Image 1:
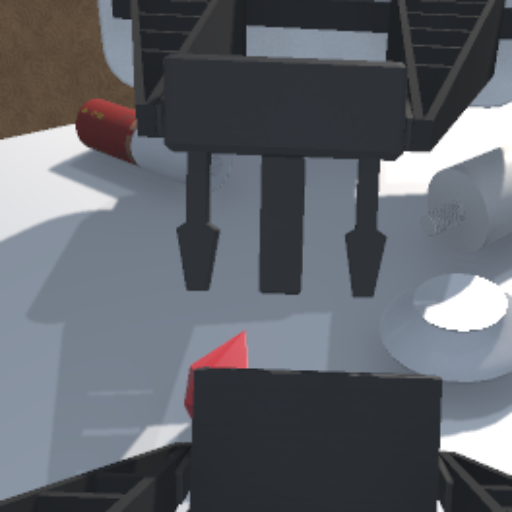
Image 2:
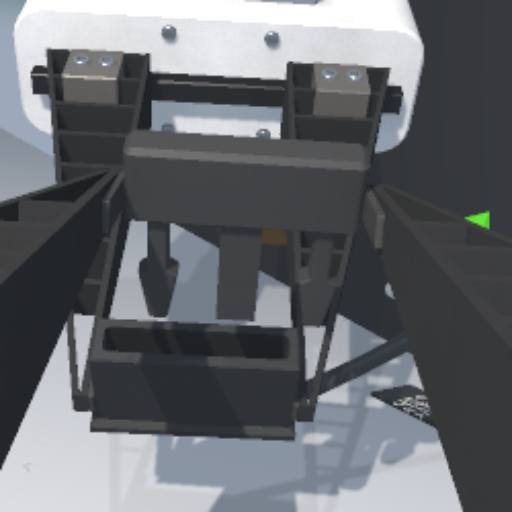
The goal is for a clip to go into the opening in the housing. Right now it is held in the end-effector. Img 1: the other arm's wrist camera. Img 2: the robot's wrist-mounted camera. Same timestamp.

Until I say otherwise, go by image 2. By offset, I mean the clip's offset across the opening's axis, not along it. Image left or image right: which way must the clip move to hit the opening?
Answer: Image left

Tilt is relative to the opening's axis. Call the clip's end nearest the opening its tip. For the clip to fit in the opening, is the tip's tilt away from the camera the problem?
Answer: No

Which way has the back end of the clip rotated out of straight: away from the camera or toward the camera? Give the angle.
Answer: Away from the camera, 10°

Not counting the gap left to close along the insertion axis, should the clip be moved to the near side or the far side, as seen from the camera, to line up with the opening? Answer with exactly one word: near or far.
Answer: far

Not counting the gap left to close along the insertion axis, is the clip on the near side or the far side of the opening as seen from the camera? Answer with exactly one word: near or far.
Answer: near
